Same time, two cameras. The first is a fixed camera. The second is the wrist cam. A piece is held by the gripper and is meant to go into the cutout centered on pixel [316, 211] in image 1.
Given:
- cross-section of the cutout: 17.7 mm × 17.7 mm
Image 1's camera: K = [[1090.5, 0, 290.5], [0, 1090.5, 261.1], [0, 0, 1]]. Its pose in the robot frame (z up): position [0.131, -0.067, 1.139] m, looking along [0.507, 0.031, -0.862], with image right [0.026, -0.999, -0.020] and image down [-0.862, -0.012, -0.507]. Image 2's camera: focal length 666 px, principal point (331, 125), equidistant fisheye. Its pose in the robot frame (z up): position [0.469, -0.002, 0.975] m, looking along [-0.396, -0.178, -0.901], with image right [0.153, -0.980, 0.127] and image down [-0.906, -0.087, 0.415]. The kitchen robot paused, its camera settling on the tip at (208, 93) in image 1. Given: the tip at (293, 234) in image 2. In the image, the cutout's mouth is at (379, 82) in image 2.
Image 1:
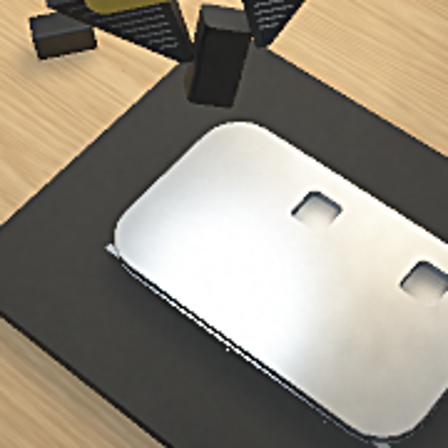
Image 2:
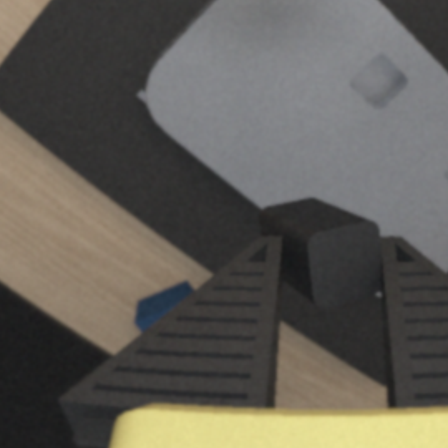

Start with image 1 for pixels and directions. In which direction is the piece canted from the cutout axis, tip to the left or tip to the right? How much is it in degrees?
17° left
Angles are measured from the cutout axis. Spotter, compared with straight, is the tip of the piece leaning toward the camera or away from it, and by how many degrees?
Toward the camera, 20°
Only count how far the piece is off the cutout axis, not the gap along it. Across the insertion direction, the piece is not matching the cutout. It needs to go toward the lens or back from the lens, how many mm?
Back from the lens, 6.4 mm.
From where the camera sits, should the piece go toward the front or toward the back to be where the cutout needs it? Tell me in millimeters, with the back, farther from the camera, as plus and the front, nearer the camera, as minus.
+6.4 mm
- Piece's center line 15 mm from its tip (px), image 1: (217, 56)
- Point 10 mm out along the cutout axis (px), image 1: (316, 198)
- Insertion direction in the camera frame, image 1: [0.02, 0.51, 0.86]
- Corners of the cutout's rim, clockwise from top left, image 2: (346, 83), (381, 50), (411, 81), (377, 112)
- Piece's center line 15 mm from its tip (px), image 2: (318, 248)
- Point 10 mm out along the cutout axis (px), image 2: (384, 92)
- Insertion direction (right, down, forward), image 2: [-0.13, -0.42, 0.90]
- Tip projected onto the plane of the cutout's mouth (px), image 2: (274, 96)
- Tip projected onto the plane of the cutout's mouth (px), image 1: (226, 229)
